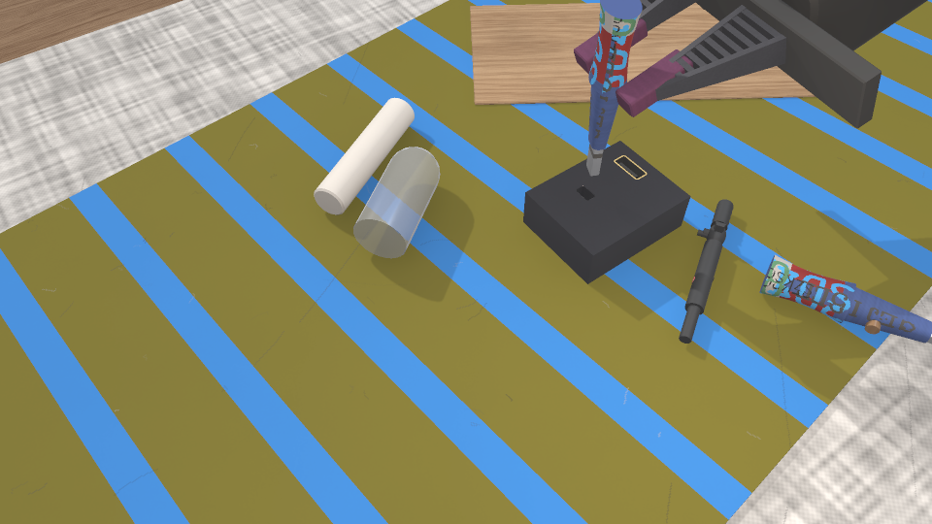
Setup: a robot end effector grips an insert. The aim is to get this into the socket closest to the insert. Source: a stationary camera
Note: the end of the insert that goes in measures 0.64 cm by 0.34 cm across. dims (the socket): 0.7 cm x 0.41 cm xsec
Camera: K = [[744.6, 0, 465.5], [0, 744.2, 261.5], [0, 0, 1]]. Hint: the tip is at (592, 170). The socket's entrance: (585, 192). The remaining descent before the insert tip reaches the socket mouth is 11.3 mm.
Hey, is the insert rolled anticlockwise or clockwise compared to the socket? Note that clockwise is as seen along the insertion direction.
clockwise
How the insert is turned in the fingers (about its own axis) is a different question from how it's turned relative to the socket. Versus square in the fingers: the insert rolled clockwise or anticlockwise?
clockwise
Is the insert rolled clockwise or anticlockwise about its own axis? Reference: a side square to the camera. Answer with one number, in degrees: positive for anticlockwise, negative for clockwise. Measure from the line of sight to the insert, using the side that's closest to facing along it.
22
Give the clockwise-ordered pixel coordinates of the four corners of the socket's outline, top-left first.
(575, 189), (583, 185), (595, 195), (587, 200)
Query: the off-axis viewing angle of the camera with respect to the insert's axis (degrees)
46 deg
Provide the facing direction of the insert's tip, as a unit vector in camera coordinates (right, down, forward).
[0.01, 0.62, 0.78]
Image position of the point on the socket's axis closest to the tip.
(589, 171)
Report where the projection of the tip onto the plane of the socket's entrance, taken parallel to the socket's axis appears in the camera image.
(588, 191)
